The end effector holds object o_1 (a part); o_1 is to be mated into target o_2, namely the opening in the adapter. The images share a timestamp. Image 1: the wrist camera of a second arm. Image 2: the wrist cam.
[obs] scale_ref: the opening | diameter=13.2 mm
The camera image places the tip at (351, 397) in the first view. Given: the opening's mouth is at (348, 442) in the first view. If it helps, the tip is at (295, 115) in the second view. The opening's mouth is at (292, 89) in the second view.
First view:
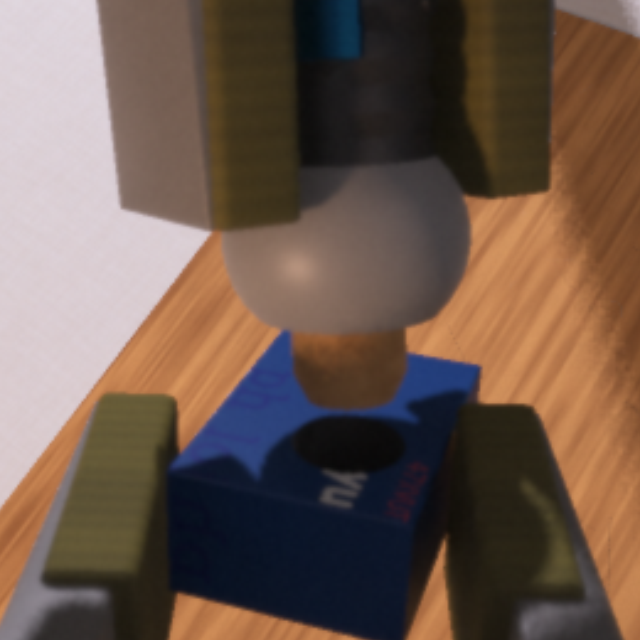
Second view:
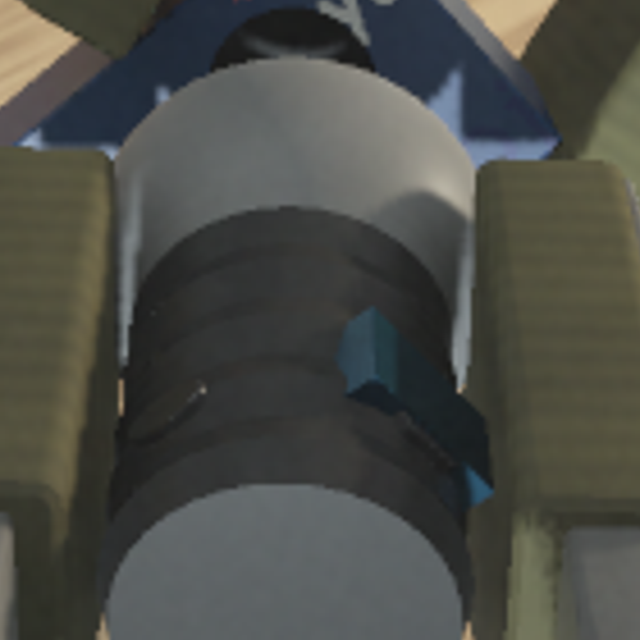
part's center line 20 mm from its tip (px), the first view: (345, 223)
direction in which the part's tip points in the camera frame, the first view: [0.04, 0.99, 0.16]
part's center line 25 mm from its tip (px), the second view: (290, 320)
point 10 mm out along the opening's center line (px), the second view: (297, 132)
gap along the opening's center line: 5.9 mm
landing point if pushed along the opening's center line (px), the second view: (292, 90)
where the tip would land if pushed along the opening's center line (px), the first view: (348, 442)

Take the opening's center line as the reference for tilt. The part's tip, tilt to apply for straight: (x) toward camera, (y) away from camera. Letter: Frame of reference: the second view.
y

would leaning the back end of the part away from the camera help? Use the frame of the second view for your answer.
no

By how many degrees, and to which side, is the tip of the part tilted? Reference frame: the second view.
4° to the right

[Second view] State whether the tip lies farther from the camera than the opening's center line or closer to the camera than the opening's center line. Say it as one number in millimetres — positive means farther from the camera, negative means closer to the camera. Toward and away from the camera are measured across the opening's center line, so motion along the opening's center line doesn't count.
+0.1

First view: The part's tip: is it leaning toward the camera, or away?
toward

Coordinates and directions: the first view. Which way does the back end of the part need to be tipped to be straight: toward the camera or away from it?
The back end needs to be tipped toward the camera.
